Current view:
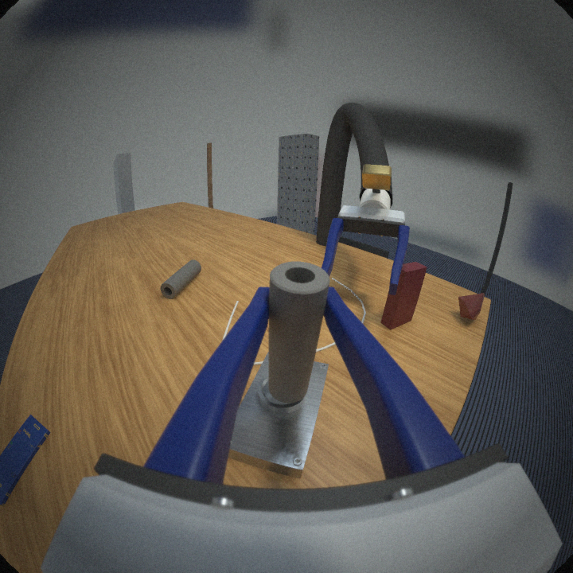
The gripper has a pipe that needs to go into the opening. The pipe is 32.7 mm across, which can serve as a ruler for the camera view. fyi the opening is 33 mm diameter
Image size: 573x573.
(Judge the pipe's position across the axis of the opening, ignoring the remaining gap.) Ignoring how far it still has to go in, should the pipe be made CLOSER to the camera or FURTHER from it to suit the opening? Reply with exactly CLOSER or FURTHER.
FURTHER
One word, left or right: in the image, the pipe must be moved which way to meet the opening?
left
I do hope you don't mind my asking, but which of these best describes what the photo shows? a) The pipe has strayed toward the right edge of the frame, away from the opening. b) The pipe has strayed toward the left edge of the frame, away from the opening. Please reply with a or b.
a
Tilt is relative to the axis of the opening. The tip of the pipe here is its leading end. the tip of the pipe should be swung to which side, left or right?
right
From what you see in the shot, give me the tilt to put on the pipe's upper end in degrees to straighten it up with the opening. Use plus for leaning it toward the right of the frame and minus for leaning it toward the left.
-1.7°
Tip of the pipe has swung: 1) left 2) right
1
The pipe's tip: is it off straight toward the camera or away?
Away, by 6.7°.
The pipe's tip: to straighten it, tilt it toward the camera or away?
Toward, by 6.7°.
